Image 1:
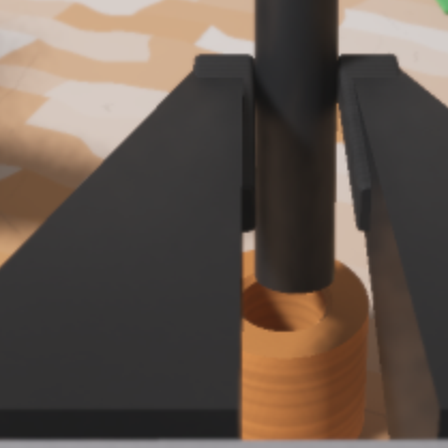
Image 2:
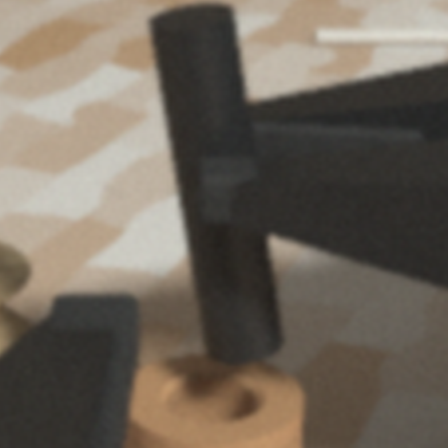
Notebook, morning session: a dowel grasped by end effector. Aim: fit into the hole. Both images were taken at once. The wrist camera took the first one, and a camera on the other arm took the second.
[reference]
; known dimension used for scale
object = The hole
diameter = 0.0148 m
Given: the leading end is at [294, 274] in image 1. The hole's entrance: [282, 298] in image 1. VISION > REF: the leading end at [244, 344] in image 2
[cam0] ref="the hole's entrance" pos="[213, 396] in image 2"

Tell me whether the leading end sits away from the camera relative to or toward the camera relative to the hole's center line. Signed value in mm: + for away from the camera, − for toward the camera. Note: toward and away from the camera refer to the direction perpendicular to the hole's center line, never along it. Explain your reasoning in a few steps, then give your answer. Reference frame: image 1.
Image 1: leading end at [294, 274], hole at [282, 298]
Image 2: leading end at [244, 344], hole at [213, 396]
Let g be the gap along the axis, d the offset away from image 1's camera, and s the offset to the right in image 1
s ≈ 1.9 mm
In image 1 it looks 3.8 mm out along the axis: 0.79 g + 0.62 d = 3.8
In image 2 it looks 4.8 mm across the axis (right is positive): -1.0 d - 0.02 s = 4.8
Solving: g = 8.6 mm, d = -4.8 mm
Answer: -4.8
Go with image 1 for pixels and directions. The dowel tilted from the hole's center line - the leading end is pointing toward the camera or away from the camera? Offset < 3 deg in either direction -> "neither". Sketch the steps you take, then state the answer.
If it were straight, the dowel would be seen about 53° from end-on
It's seen about 63° from end-on
Its upper end leans 63 - 53 = 10° away from the camera, so its leading end points toward the camera
Answer: toward
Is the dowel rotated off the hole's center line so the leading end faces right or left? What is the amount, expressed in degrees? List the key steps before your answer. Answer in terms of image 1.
Leading end at [294, 274]
30 mm back along its center line: [295, 96]
If it were straight, that would be at [296, 110]
The difference has a component of 0.8 px left
At about 6.47 px/mm, that's 0.8 / 6.47 = 0.1 mm
Its upper end leans asin(0.1 / 30) = 0° that way
Answer: 0 deg
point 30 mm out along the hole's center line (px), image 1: [284, 142]
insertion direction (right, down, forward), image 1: [0.01, 0.93, 0.36]
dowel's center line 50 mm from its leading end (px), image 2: [197, 53]
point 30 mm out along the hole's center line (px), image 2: [217, 227]
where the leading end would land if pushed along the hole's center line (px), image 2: [242, 390]
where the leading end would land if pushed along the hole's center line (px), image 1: [293, 317]
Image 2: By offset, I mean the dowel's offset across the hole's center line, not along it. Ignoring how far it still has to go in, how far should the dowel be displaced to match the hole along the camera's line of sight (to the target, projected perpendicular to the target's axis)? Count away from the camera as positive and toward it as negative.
-2.0 mm
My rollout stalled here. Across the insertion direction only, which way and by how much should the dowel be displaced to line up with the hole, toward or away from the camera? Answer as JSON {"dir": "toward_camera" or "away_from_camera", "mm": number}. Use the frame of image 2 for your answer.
{"dir": "toward_camera", "mm": 2.0}
